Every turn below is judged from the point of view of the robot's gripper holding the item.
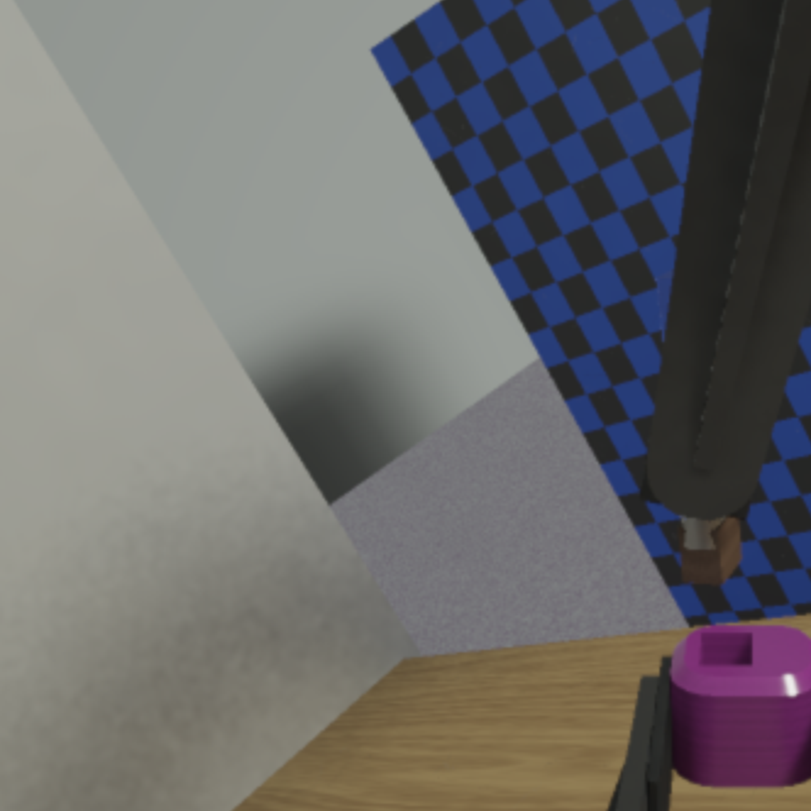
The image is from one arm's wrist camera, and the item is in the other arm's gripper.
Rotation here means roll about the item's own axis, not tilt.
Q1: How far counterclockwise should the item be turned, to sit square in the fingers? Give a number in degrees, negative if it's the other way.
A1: +19.2

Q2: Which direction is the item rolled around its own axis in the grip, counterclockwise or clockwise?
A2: Clockwise
